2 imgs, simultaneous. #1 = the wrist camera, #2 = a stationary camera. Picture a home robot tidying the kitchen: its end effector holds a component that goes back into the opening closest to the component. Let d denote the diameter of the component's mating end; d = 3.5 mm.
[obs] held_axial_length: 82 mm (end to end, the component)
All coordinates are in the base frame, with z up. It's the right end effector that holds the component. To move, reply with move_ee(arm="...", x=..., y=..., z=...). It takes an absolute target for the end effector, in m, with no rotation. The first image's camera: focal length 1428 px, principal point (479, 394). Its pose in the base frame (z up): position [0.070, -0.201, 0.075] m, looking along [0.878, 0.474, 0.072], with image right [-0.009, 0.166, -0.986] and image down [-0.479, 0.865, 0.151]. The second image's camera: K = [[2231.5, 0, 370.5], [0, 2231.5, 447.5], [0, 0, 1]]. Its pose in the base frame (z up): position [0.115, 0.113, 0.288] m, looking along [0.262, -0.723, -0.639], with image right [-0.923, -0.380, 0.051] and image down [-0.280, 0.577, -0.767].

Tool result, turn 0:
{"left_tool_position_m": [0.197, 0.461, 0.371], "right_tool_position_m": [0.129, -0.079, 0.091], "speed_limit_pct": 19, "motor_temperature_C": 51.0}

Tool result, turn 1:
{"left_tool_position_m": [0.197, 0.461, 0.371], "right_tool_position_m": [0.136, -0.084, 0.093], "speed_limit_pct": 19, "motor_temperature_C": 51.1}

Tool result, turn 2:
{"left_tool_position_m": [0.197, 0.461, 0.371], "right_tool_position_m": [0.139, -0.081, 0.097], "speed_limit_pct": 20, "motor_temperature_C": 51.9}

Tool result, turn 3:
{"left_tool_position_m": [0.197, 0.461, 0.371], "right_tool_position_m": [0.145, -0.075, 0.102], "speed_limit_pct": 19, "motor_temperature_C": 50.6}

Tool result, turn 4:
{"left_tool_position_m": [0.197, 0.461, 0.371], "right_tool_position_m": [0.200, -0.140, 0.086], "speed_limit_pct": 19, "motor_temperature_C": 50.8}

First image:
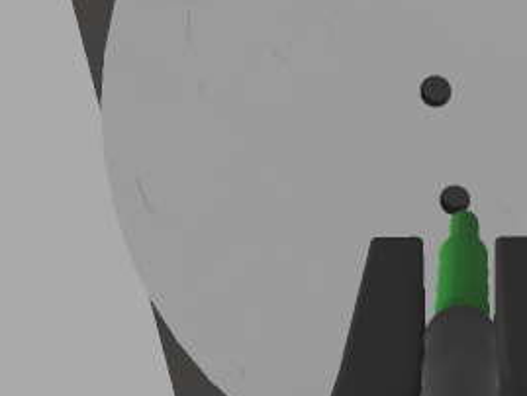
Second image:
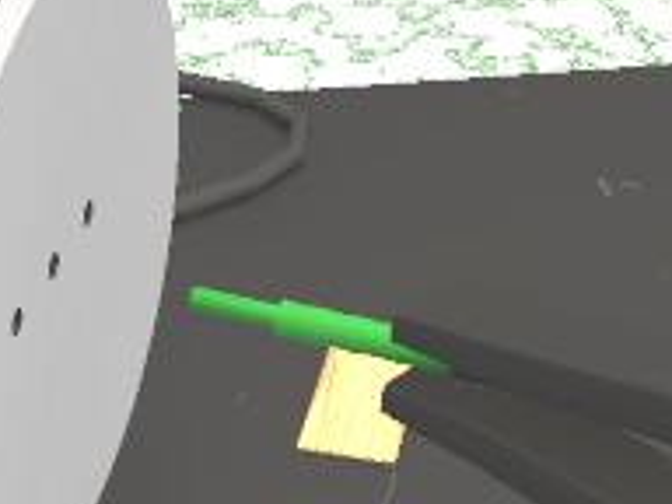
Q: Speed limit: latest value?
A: 19%

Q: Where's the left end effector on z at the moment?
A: 0.371
